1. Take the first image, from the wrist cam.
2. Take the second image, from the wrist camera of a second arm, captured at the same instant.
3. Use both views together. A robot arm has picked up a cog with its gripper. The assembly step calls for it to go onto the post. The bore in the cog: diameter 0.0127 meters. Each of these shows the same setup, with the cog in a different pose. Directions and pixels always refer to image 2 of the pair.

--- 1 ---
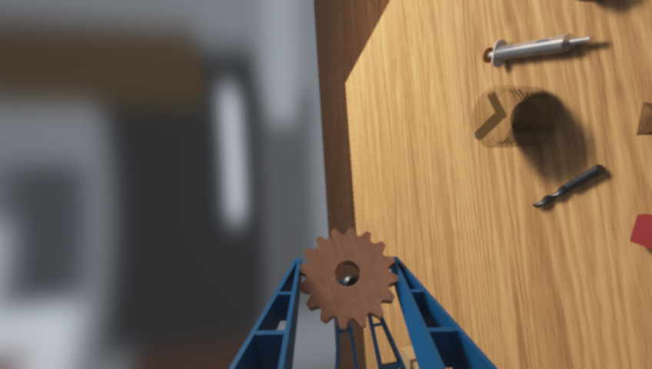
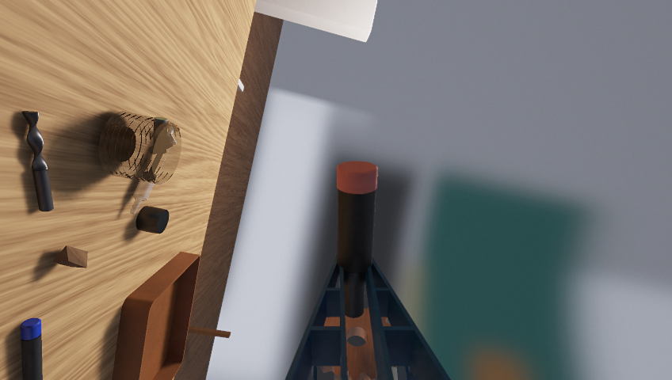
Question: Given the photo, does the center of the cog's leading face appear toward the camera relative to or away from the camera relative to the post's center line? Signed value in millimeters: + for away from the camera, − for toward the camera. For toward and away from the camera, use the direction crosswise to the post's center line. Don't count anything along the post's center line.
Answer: 1.9
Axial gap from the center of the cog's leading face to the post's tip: 19.0 mm

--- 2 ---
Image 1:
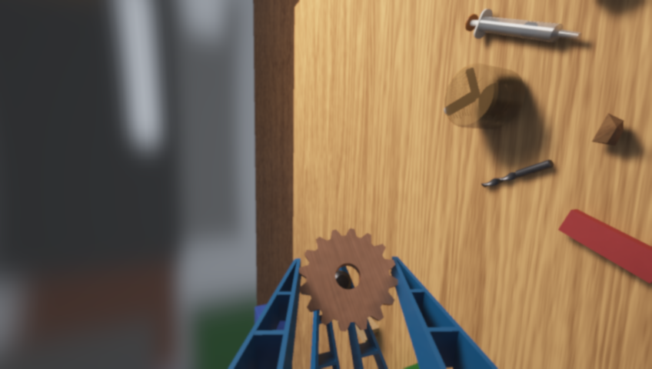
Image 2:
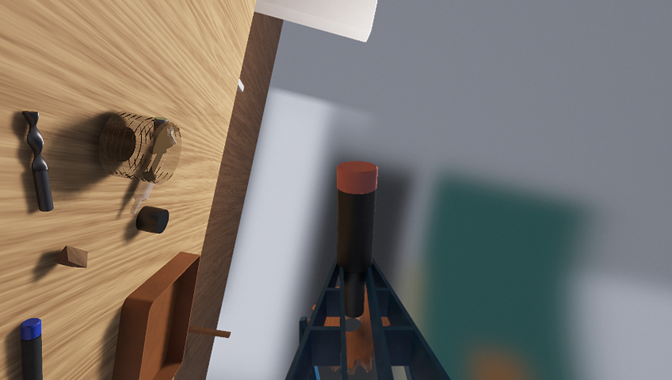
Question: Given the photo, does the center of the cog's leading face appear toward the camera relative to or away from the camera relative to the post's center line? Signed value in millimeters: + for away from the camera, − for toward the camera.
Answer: 2.5
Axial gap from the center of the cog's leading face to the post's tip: 8.4 mm

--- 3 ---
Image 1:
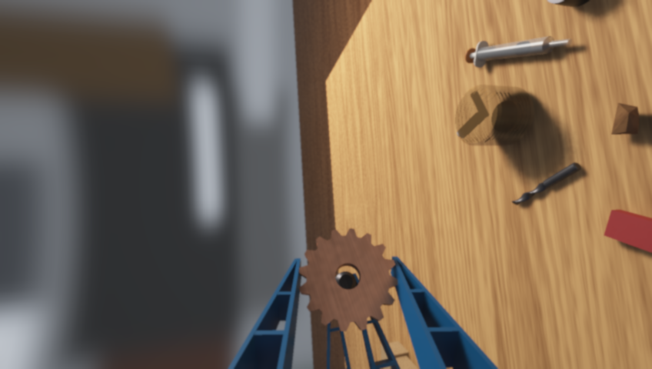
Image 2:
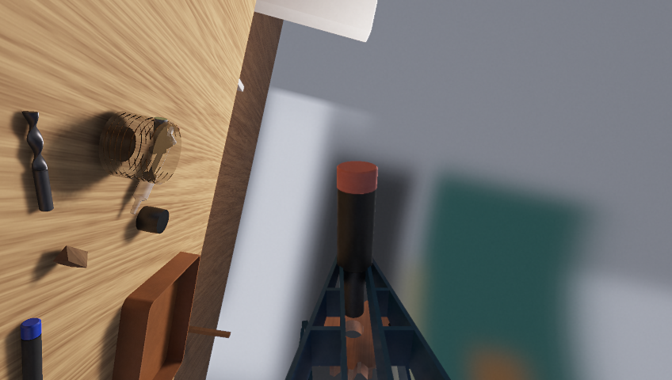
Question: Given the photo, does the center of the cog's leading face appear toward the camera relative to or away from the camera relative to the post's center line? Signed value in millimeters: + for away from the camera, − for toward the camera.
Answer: 0.0
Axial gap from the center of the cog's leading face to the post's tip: 11.5 mm

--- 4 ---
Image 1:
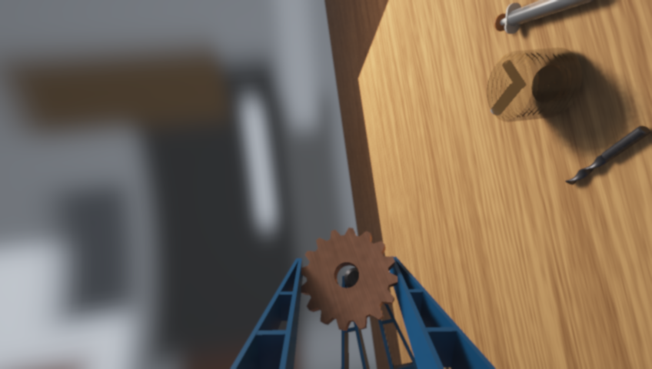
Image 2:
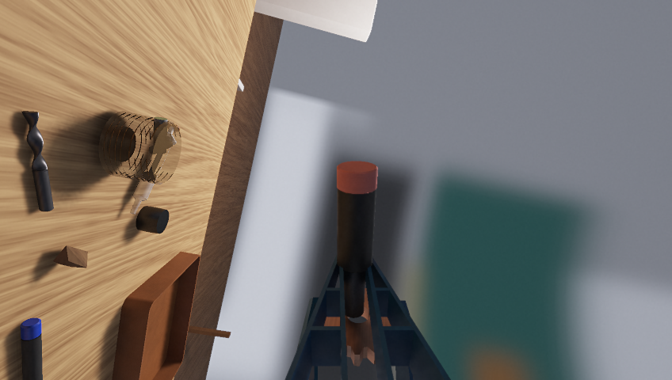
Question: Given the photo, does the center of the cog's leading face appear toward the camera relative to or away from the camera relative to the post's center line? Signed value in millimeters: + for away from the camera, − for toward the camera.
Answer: 0.8
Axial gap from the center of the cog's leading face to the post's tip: 1.3 mm
